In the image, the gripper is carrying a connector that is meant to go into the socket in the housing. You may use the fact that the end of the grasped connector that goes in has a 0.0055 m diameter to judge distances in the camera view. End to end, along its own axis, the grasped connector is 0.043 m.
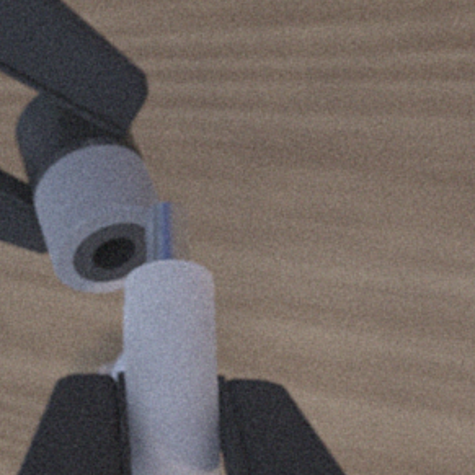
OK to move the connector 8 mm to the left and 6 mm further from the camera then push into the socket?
No. Tilt the connector's rear end 16.9° to the right and 3.5° nearer to the camera, pivoting on its tip. Then make that move, and slide it straight in.
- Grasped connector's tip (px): [167, 209]
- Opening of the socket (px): [113, 253]
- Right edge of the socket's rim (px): [134, 244]
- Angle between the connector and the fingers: 30.6°
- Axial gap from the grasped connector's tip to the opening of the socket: 2 mm
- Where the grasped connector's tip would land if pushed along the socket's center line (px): [163, 201]
